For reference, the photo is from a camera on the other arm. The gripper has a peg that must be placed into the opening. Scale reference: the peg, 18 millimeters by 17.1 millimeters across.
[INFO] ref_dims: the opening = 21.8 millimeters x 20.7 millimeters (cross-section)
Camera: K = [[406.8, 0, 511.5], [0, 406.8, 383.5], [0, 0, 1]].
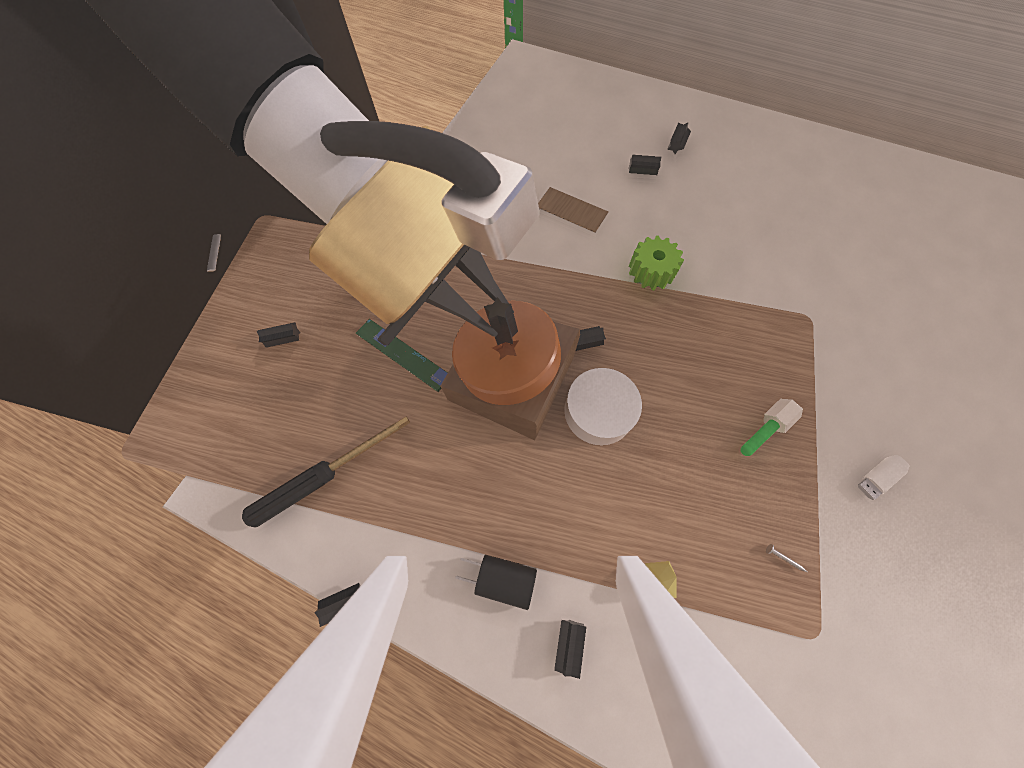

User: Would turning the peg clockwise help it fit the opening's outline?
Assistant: No.
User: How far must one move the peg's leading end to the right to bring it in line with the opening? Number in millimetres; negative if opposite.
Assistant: -3.3
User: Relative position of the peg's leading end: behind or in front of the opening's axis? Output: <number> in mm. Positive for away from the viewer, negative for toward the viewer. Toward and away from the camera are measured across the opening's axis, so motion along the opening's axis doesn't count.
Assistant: -3.3
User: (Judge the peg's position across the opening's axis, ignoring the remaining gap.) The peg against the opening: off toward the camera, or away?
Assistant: toward the camera
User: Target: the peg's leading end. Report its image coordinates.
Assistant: [505, 335]
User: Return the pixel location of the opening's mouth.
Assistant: [505, 348]
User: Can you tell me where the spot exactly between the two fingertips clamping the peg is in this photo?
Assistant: [504, 324]
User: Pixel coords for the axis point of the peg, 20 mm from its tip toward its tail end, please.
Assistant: [500, 319]
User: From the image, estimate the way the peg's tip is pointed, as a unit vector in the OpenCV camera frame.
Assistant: [0.16, 0.45, 0.88]
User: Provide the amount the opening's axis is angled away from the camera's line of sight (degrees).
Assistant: 34
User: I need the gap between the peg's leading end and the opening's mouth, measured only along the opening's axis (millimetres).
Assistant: 19.1
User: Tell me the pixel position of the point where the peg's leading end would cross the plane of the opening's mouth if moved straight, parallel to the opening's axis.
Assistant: [511, 349]
